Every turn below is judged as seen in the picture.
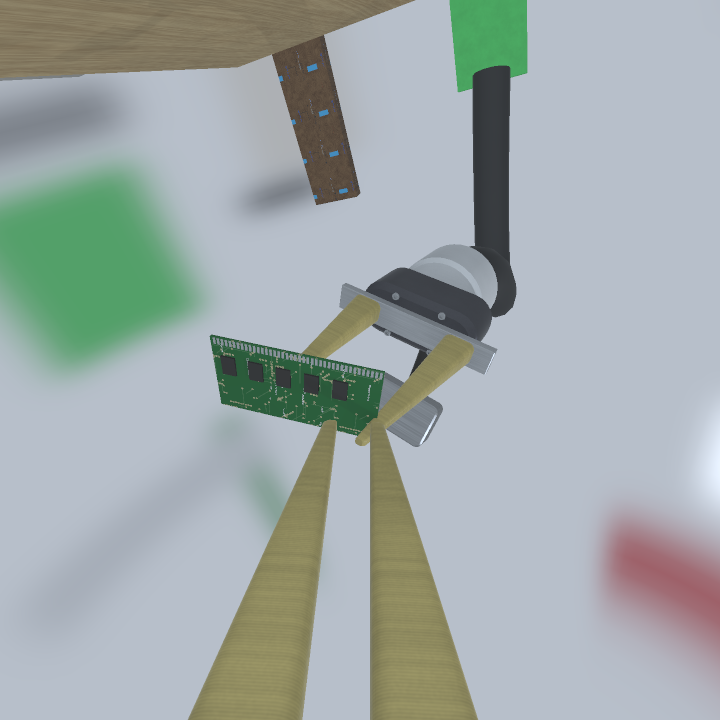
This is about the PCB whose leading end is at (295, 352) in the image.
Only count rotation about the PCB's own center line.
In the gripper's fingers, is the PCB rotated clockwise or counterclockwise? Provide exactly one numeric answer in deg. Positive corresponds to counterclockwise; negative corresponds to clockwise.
19
